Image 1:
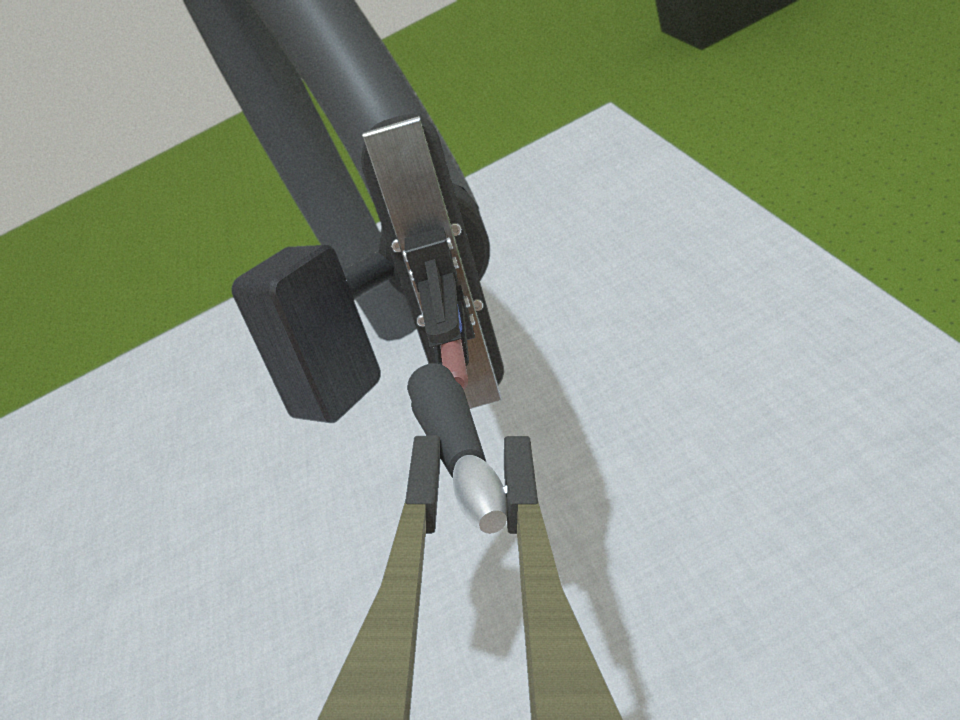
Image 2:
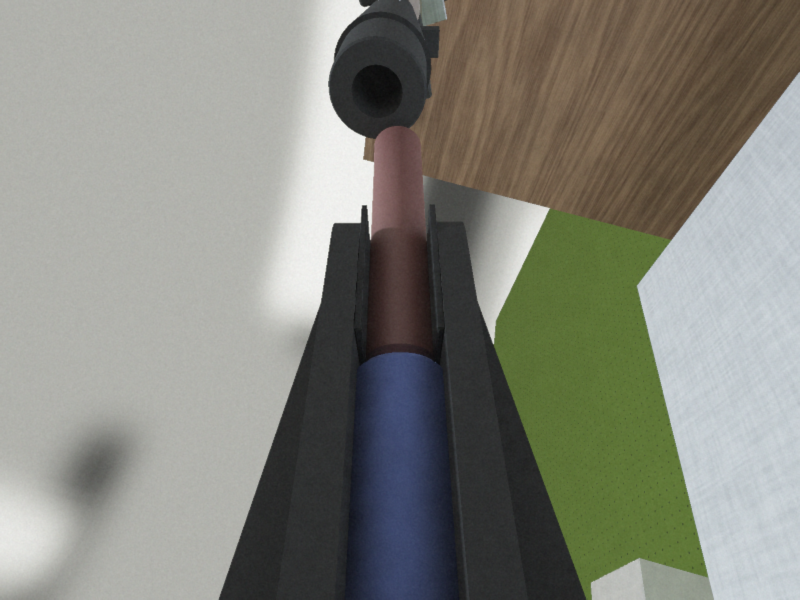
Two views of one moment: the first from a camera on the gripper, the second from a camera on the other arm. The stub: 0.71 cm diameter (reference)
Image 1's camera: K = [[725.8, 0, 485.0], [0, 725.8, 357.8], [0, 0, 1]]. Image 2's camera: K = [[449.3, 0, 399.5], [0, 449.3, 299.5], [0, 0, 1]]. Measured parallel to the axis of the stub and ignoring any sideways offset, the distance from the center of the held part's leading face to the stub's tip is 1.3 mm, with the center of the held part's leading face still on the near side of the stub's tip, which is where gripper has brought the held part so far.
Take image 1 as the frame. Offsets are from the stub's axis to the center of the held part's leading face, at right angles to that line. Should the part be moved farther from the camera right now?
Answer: Yes

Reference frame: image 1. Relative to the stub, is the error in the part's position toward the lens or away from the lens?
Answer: Toward the lens

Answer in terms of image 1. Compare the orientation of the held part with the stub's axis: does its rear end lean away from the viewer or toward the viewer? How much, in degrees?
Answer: 1 deg away

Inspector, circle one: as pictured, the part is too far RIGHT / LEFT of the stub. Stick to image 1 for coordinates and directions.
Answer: Left

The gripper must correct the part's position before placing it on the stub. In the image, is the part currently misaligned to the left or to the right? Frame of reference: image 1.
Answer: To the left

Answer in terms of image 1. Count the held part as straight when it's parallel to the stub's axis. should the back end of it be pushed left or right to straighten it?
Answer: left

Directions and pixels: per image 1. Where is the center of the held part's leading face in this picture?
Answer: [430, 384]

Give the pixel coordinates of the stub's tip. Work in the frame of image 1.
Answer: [456, 383]

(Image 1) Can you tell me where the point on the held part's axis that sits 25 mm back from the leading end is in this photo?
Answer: [450, 428]

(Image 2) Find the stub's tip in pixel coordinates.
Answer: [397, 142]

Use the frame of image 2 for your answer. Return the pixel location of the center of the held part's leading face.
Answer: [377, 92]

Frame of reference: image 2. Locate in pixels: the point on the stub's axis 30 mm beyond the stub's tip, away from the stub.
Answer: [396, 49]

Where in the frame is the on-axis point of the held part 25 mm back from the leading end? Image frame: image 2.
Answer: [387, 43]

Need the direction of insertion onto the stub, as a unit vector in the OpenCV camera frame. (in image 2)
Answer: [0.01, 0.80, -0.59]

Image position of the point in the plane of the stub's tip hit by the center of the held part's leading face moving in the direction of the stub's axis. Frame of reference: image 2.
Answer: [376, 97]

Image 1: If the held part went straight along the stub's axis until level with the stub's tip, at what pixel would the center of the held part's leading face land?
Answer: [430, 382]
